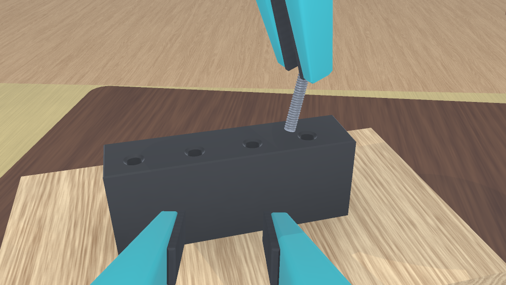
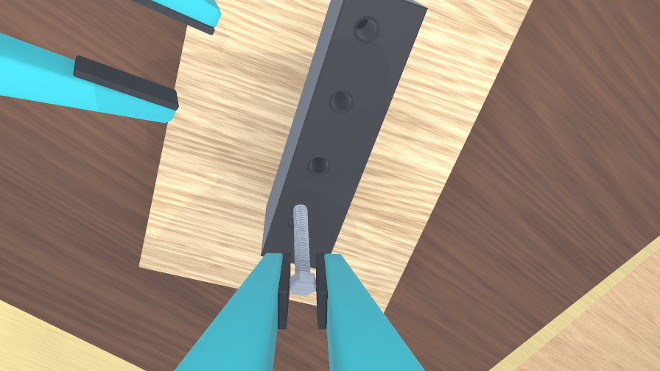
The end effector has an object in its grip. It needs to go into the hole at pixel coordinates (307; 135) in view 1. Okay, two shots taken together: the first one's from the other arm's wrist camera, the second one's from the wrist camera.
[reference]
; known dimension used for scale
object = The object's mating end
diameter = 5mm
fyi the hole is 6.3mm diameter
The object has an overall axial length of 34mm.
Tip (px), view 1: (289, 129)
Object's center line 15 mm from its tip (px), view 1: (298, 95)
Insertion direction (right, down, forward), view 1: [0.01, 0.86, 0.50]
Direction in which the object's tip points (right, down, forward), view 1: [-0.22, 0.91, 0.34]
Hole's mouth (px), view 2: (298, 223)
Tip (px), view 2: (300, 208)
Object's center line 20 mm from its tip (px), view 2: (302, 253)
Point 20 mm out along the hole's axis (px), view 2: (299, 254)
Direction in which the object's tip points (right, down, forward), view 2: [-0.08, -0.68, 0.73]
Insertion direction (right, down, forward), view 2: [-0.07, -0.44, 0.89]
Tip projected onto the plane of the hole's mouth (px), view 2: (300, 201)
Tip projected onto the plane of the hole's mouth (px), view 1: (289, 140)

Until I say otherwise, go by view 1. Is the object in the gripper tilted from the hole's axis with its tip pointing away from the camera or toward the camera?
Toward

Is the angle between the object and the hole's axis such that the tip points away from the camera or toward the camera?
Toward

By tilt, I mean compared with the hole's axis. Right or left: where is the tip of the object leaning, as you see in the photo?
left

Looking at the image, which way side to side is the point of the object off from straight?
Left

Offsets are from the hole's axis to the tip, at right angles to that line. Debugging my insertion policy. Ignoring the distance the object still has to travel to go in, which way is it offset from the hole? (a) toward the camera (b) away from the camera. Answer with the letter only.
a

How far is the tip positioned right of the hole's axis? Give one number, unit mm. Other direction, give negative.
-7.6
